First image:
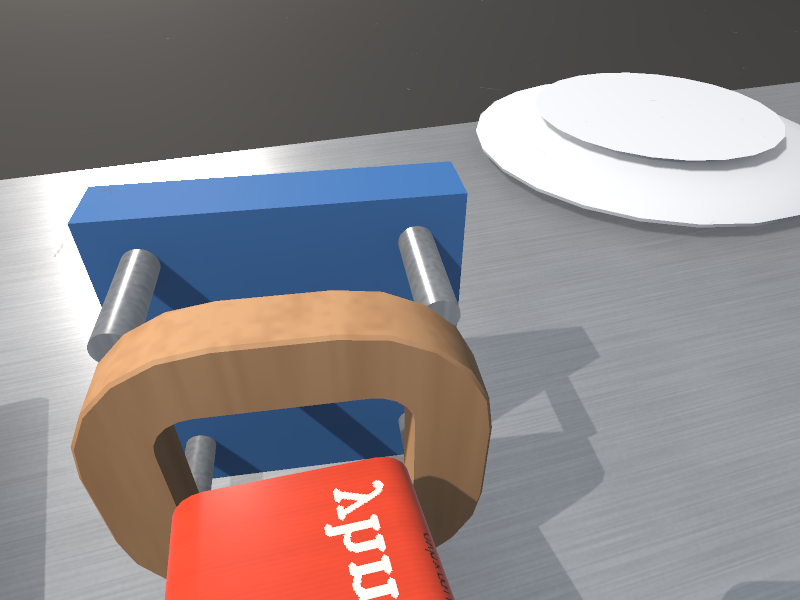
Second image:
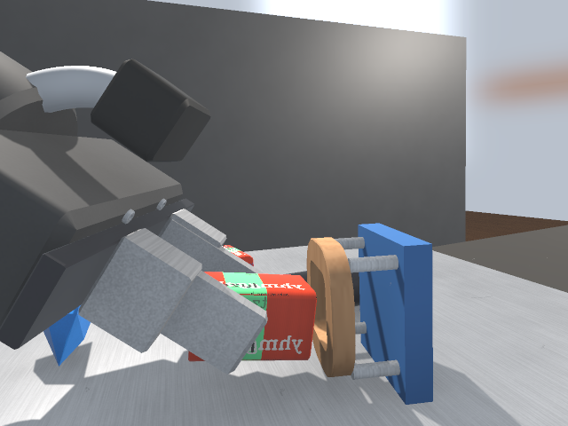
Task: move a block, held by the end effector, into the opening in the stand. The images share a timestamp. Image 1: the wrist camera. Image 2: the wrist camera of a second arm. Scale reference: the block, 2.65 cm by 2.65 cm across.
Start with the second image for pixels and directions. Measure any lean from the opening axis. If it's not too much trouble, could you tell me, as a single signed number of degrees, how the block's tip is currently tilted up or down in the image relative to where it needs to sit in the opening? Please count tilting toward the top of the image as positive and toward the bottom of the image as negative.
-6°
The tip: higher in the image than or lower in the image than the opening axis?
lower
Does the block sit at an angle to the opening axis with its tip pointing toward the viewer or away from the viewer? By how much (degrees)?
away, 9°
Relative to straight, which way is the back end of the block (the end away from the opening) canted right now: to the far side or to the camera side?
Camera side
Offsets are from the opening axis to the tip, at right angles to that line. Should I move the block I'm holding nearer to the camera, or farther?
I should move it nearer.
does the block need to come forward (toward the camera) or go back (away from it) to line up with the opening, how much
forward, 1.5 mm
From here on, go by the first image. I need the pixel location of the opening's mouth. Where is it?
(297,487)
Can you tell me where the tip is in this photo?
(302,548)
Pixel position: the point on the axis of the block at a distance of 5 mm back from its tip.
(307,585)
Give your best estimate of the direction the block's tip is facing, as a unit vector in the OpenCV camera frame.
[-0.25, -0.48, 0.84]
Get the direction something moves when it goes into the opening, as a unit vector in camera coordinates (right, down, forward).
[-0.15, -0.61, 0.78]
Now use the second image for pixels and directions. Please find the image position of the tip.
(304,315)
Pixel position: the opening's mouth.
(317,303)
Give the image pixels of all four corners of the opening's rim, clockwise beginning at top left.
(309,257), (324,275), (327,356), (312,325)
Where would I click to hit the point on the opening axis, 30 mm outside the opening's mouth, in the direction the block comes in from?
(240,309)
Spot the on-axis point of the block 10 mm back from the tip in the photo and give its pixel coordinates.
(279,315)
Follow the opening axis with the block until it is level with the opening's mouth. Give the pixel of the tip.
(318,314)
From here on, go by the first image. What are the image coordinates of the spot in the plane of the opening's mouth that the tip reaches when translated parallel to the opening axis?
(301,507)
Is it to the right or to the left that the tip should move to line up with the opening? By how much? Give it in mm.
left, 0.5 mm
